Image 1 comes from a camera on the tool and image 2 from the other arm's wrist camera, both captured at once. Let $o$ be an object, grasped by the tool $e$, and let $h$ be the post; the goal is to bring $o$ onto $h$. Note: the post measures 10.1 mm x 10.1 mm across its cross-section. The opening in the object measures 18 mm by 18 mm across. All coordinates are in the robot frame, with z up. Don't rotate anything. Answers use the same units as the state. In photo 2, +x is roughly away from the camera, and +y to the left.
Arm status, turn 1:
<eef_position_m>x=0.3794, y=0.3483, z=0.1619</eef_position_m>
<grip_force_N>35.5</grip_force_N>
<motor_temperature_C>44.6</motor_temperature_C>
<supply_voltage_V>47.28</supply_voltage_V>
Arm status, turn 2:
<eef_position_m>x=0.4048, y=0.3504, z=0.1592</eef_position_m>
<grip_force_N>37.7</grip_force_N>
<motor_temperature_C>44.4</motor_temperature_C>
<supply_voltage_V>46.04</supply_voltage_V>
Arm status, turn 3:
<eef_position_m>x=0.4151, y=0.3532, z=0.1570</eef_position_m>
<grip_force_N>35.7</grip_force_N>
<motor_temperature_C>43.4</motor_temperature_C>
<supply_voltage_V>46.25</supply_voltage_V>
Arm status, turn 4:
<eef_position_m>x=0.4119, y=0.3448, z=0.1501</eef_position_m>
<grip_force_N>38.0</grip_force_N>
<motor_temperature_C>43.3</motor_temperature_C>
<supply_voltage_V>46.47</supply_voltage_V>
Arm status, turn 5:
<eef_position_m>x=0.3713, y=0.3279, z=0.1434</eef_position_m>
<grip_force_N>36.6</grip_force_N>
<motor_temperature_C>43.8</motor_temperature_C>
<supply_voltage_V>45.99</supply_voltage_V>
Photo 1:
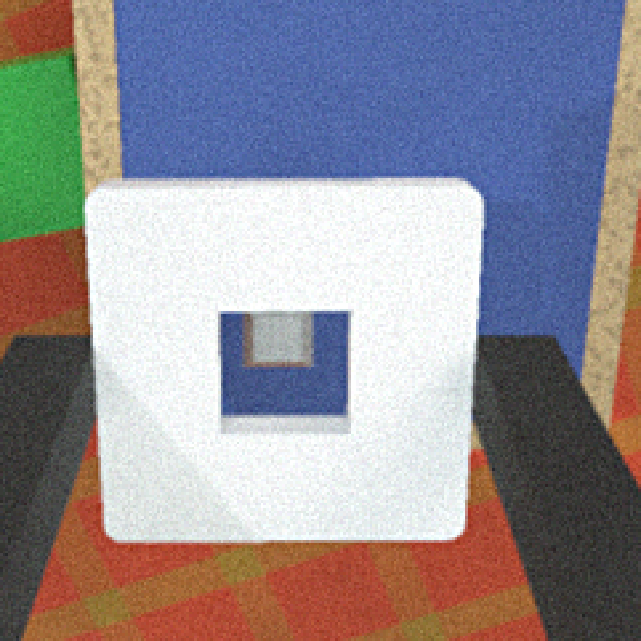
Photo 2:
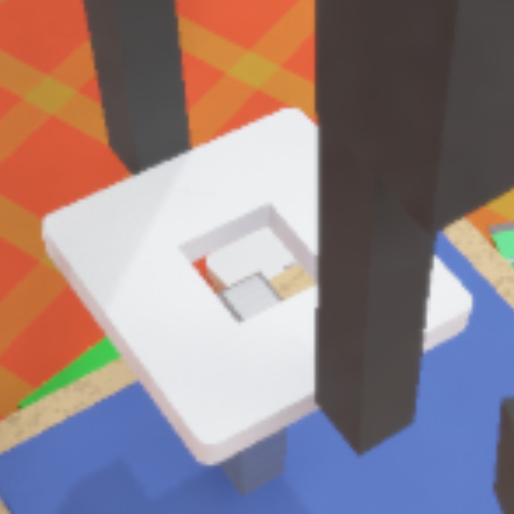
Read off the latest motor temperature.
43.8 C
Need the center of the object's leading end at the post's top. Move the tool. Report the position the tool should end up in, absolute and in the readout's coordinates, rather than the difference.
x=0.3723, y=0.3280, z=0.1382
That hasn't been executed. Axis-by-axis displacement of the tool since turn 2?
x=-0.0335, y=-0.0225, z=-0.0158
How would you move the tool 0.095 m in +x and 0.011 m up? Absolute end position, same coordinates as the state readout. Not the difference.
x=0.4663, y=0.3279, z=0.1544
